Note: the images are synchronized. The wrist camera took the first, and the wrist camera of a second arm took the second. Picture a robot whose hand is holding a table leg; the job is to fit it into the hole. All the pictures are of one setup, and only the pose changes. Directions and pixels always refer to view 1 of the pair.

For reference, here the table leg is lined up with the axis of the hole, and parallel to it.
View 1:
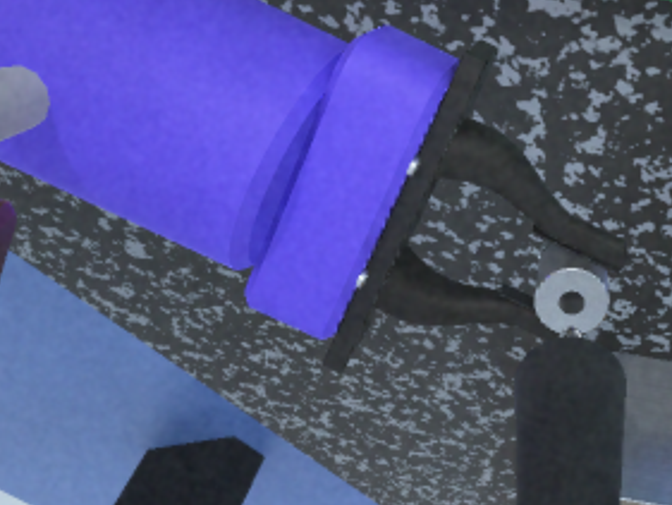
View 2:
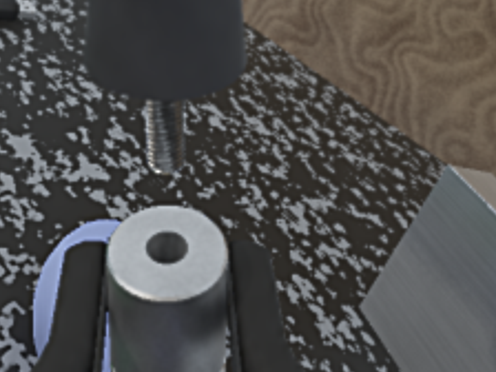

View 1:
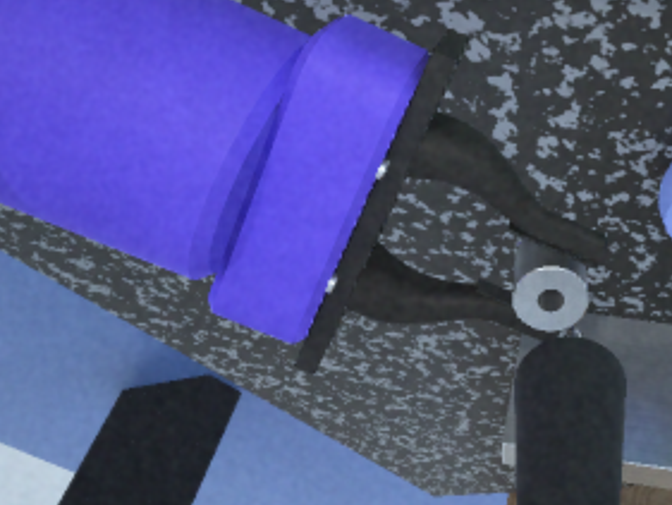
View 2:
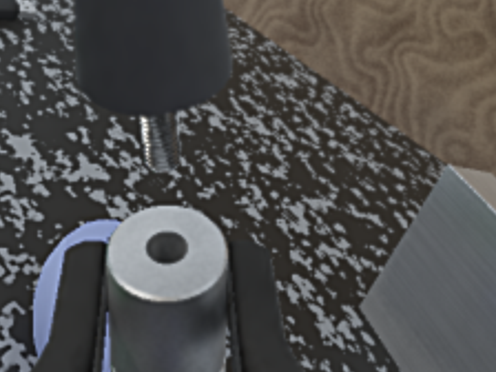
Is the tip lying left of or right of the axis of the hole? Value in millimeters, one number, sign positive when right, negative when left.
+5
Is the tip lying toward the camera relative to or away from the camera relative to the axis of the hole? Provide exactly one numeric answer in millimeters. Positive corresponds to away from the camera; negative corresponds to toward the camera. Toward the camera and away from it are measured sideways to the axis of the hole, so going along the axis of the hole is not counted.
+2
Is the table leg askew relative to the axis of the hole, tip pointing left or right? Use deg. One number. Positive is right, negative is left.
+3
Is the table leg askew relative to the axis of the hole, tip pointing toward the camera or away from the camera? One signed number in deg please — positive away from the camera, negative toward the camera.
+5
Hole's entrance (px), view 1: [550, 300]
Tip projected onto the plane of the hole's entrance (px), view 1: [569, 305]

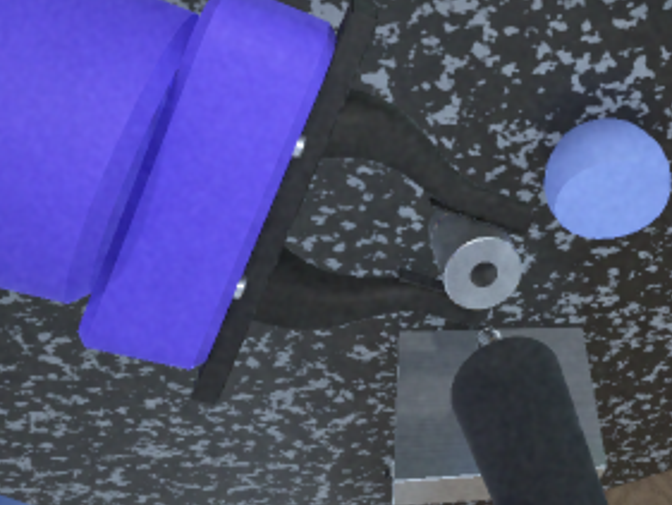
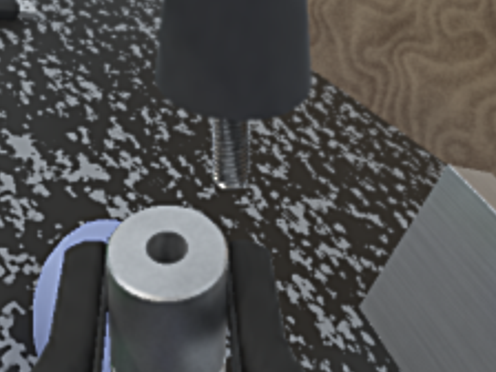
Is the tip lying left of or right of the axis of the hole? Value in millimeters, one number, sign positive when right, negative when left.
-5
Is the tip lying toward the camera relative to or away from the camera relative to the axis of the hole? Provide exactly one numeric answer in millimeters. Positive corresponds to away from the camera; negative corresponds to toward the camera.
+10
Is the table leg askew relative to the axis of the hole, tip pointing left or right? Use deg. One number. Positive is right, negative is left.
0
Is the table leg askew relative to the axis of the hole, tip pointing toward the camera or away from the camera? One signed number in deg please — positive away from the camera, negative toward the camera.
0
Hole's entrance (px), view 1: [484, 274]
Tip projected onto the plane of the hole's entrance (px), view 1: [478, 314]
